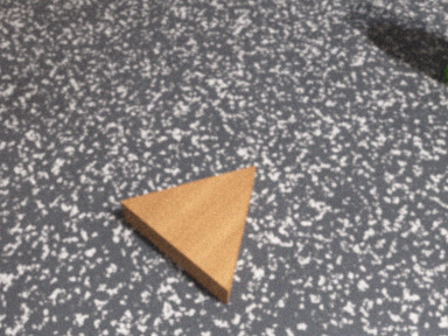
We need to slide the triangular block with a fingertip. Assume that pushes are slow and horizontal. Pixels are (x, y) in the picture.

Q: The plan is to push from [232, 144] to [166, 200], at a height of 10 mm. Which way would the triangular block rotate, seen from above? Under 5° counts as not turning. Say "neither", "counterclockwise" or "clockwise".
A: counterclockwise
